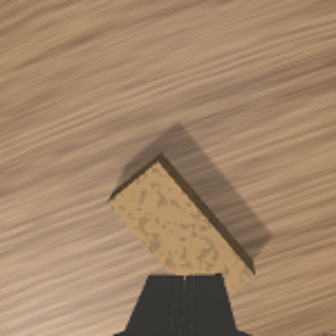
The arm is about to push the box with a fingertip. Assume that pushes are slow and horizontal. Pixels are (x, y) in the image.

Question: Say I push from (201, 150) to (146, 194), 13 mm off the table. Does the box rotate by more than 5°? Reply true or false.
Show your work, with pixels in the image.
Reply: In the image, it goes mostly left.
The center of mass is at (183, 233).
The push's line passes above the center of mass.
Pushing left, above the center of mass, turns it counterclockwise.
Answer: true
